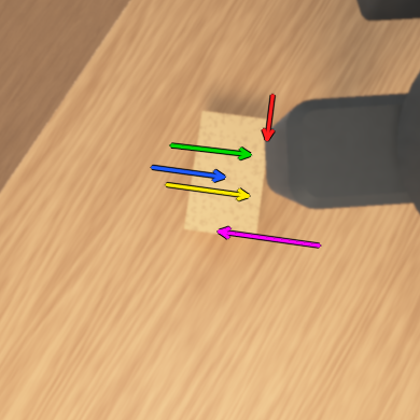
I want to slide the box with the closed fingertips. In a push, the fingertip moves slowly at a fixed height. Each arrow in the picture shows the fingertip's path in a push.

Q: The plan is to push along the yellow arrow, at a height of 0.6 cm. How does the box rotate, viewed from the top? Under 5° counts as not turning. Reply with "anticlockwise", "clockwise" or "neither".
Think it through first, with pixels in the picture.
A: The push goes from (167, 184) to (247, 195).
In the picture, it goes mostly right.
The center of mass is at (228, 176).
The push's line passes below the center of mass.
Pushing right, below the center of mass, turns it counterclockwise.
Answer: anticlockwise
